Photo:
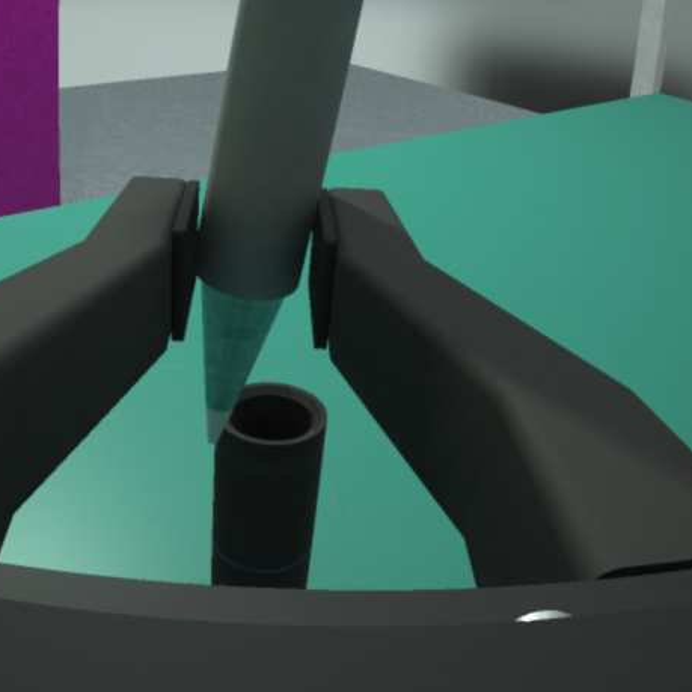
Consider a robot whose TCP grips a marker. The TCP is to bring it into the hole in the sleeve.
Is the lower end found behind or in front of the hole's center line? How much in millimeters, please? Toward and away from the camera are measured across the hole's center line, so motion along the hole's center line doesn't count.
in front, 22.0 mm
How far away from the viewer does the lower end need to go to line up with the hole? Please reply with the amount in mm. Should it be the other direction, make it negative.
22.0
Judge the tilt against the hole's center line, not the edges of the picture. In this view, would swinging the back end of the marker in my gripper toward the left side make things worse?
No
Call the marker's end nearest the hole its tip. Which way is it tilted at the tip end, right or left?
left
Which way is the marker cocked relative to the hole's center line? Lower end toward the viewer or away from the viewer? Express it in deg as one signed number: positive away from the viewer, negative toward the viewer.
3
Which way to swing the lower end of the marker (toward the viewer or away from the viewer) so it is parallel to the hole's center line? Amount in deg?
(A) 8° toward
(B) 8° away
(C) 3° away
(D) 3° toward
D
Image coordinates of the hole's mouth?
(271, 411)
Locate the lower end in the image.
(212, 441)
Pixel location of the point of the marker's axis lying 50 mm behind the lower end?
(265, 175)
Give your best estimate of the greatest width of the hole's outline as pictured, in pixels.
84 px
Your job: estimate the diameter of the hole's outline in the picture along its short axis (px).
47 px
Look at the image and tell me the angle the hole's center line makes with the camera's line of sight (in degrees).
56°
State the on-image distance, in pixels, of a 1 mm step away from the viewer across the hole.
2.8
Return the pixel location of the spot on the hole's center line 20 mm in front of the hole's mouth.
(277, 325)
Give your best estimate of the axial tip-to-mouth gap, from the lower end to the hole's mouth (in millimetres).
8.2 mm
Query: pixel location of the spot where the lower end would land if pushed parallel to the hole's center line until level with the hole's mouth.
(211, 477)
